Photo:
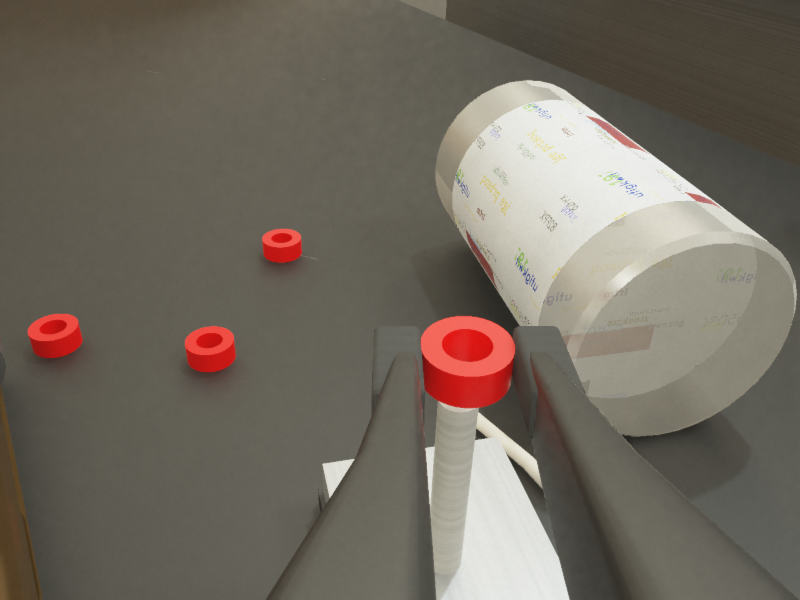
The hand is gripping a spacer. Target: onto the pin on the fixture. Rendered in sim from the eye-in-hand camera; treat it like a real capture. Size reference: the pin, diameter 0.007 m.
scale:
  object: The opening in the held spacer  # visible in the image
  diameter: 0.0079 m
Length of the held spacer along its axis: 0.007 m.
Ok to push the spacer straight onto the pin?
No. Tilt the spacer's top 3° away from the viewer, pivoting on its lower end. Shift the spacer 0.7 mm to the left and 5.0 mm away from the viewer. Then guide it straight on.
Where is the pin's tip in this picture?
(458, 398)
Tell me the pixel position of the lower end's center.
(464, 377)
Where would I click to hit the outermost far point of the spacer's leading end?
(467, 348)
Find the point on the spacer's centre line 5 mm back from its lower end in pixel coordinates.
(466, 353)
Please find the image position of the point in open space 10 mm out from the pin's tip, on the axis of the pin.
(463, 351)
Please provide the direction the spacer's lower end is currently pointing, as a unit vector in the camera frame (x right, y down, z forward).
[0.00, 0.81, 0.58]
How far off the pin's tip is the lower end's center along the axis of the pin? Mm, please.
8.7 mm
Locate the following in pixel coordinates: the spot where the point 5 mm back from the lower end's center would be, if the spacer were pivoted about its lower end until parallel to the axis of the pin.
(467, 352)
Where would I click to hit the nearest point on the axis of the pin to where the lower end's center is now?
(462, 357)
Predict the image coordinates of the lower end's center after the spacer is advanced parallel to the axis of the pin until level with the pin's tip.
(460, 418)
